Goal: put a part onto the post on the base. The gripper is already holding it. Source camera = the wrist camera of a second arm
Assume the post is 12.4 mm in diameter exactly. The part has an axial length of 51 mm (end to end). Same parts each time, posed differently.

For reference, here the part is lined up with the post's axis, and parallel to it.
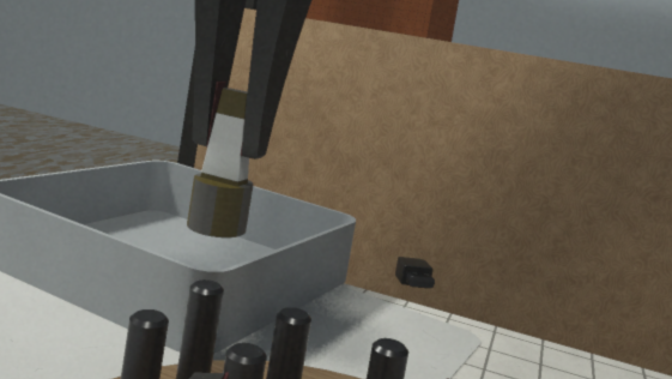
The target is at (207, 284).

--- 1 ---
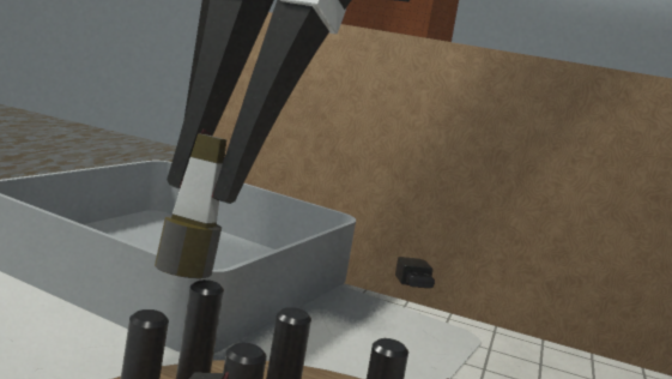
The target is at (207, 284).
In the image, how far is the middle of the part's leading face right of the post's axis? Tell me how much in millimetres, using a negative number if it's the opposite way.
-9.6

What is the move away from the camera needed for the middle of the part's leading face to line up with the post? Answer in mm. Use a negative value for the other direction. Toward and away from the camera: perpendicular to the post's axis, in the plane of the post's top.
-7.8

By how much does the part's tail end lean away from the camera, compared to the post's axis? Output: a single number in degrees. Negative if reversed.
7.0
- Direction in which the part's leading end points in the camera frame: [-0.21, 0.98, -0.06]

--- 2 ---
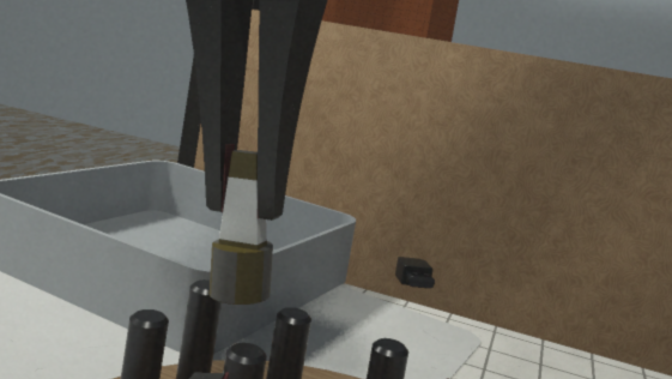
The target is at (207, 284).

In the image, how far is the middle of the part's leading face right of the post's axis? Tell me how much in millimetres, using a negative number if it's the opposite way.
12.1

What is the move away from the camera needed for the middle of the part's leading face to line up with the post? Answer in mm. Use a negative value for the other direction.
8.8

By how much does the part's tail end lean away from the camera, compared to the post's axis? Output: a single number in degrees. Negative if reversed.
3.3
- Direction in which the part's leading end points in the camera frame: [-0.06, 1.00, 0.03]

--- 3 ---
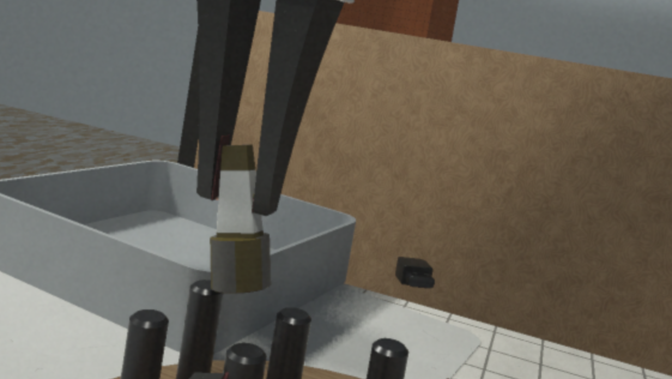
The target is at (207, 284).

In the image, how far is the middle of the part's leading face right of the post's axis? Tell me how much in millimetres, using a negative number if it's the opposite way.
12.2

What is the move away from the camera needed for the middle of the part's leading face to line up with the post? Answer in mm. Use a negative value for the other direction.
4.3

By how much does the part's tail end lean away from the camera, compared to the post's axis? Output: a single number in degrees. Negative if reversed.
8.8
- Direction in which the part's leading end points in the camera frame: [0.03, 1.00, -0.06]

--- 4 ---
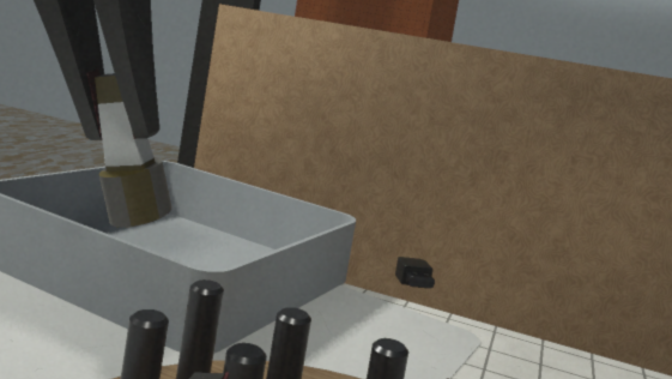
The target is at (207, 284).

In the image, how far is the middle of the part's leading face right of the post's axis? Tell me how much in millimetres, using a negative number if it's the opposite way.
-26.9

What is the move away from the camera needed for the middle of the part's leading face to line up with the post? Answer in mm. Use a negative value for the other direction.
2.9

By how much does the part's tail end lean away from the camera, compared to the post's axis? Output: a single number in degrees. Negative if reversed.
-2.8
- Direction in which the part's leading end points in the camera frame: [0.16, 0.97, 0.17]

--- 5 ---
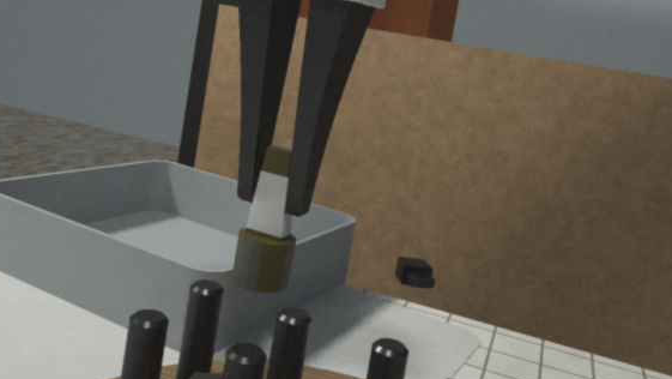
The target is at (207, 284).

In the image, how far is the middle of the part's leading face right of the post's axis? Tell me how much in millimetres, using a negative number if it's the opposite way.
19.1

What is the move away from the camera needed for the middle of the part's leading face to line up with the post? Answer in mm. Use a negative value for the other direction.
-5.0

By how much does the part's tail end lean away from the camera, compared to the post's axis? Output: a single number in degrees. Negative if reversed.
0.0
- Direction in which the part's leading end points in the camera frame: [-0.16, 0.98, 0.07]

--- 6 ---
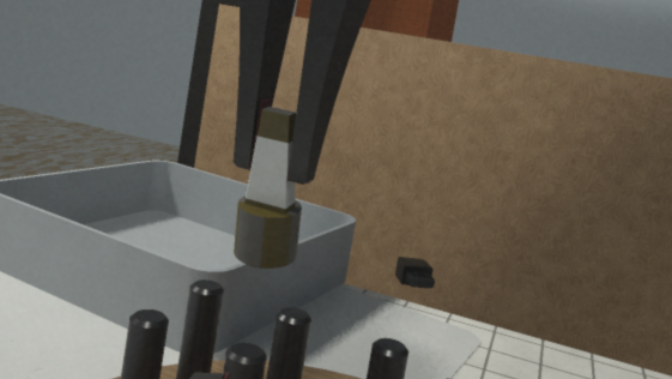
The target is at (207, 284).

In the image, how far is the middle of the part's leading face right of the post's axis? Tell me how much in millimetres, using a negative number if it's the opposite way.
18.4

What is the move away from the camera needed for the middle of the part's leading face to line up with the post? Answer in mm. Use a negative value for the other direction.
16.6

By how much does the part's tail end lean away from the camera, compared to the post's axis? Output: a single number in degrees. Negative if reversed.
-7.3
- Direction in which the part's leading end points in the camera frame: [-0.11, 0.97, 0.20]

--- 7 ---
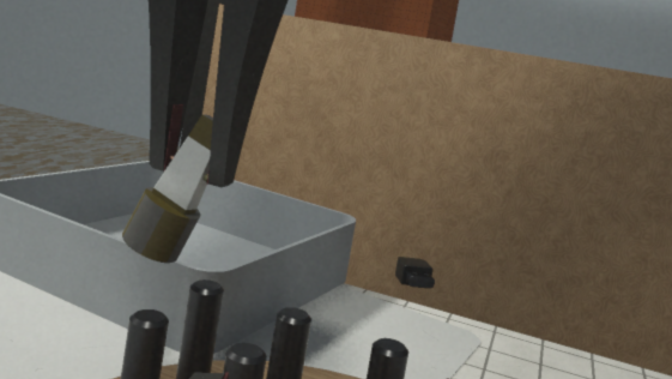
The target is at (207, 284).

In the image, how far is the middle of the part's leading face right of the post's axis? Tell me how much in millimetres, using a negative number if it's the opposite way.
-22.4

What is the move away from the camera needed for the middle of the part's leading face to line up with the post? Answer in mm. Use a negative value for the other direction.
2.0
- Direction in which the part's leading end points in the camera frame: [-0.48, 0.88, 0.06]
